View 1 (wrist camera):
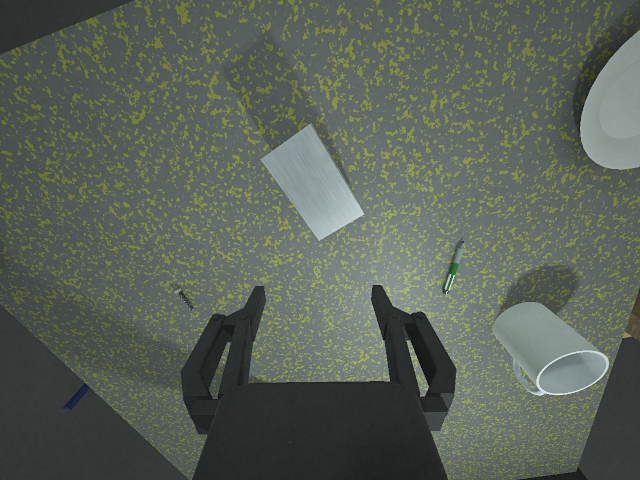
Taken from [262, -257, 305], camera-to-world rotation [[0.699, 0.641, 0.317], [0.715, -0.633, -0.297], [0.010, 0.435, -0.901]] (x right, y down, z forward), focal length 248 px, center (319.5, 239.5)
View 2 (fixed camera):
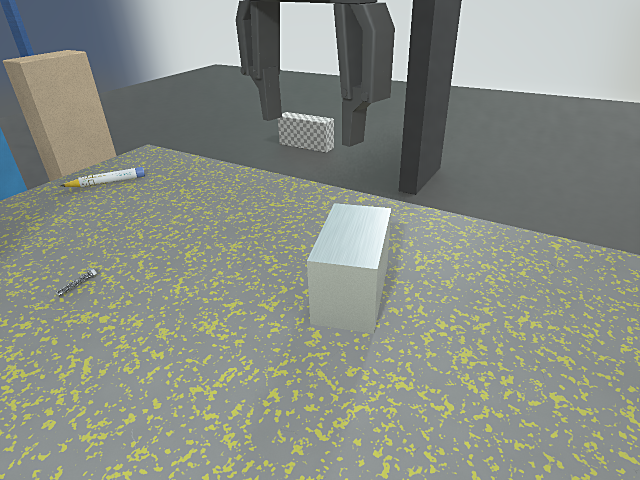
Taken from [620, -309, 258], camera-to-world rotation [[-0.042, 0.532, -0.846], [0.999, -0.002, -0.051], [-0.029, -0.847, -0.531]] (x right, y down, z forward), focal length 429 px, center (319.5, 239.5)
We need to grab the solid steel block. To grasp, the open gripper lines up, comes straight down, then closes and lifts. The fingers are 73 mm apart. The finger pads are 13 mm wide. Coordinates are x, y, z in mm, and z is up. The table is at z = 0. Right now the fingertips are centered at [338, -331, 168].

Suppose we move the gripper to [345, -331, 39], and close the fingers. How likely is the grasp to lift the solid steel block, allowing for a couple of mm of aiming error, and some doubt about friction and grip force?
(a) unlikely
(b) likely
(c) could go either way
a
